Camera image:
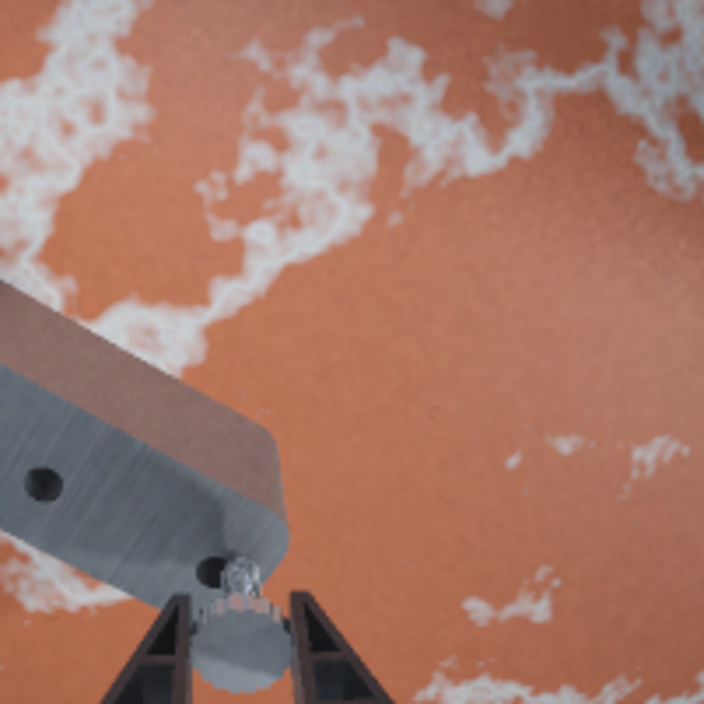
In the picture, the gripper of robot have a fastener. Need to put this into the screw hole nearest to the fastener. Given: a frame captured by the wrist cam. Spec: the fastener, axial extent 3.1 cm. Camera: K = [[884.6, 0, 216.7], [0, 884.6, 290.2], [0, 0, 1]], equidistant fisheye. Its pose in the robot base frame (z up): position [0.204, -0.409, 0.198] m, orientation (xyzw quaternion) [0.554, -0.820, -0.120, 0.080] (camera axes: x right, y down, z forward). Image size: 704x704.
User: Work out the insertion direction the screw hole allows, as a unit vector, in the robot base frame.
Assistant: [0.00, 0.00, -1.00]

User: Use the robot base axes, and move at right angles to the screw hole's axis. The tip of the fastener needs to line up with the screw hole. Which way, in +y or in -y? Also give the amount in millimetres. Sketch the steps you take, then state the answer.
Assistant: Move right ≈ -5.4 mm, along [-0.36, -0.93, 0.00]
Move away from the camera ≈ 0.0 mm, along [-0.93, 0.36, 0.00]
y: -5.4 × -0.93 + 0.0 × 0.36 = 5.0 mm
Answer: 5.0 mm +y

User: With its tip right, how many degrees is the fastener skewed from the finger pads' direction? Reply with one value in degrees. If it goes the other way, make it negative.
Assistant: 1

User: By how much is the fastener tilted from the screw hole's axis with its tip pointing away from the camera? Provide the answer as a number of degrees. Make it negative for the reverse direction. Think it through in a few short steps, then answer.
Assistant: If it were straight, the fastener would be seen about 35° from end-on
It's seen about 29° from end-on
Its tail end leans 35 - 29 = 6° towards the camera, so its tip points away from the camera
Answer: 6

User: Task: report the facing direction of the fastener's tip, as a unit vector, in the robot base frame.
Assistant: [-0.11, 0.02, -0.99]
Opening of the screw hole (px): (215, 572)
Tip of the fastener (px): (240, 573)
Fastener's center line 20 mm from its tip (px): (241, 622)
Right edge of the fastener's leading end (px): (258, 573)
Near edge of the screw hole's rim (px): (215, 556)
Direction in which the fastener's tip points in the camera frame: [0.02, -0.18, 0.98]
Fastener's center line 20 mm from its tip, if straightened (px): (243, 631)
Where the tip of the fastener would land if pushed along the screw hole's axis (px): (240, 572)
